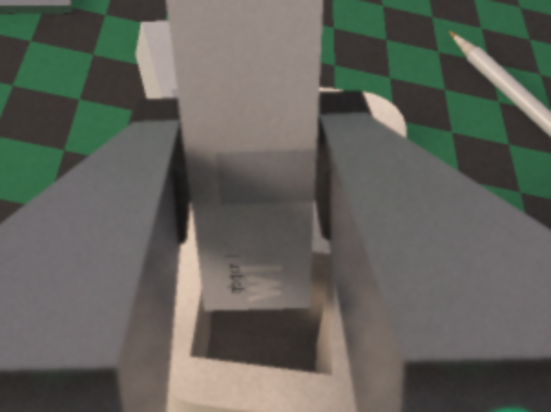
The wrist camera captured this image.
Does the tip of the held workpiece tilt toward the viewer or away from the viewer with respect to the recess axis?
toward
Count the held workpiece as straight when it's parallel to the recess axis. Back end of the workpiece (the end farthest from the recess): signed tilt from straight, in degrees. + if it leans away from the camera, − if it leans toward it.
3.8°
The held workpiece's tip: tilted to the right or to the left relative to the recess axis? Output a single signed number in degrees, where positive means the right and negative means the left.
3.8
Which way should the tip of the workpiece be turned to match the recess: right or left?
Left
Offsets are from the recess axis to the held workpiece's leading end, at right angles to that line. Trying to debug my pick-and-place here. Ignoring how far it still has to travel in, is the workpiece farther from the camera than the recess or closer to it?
Farther
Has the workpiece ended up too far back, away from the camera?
Yes
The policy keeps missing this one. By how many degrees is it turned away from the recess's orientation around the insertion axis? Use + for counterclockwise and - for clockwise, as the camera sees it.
7.6°
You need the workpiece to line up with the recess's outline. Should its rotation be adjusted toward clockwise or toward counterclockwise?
It should be adjusted toward clockwise.
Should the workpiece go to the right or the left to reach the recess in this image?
The right
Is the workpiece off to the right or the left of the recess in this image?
The left
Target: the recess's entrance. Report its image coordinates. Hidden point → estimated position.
(266, 302)
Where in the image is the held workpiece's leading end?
(255, 267)
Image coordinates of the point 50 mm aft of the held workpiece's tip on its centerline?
(246, 56)
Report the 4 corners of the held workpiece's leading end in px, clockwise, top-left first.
(208, 232), (298, 229), (306, 307), (207, 309)
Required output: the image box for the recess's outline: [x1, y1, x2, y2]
[189, 239, 335, 375]
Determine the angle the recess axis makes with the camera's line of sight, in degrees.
29.8°
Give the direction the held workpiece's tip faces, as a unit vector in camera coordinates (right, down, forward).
[0.06, 0.74, 0.67]
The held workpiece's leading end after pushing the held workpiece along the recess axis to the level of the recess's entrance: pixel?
(254, 278)
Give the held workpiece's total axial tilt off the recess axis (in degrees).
5.4°
